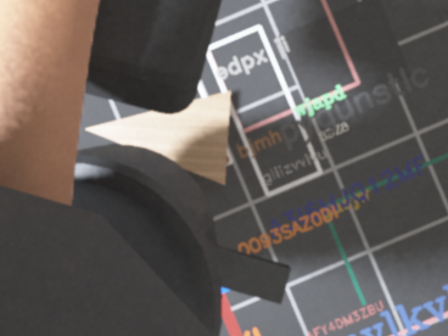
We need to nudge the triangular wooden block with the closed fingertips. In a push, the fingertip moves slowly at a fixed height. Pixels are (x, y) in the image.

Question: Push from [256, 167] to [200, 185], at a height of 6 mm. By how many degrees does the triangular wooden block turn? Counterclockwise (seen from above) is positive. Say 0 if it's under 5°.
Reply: -26
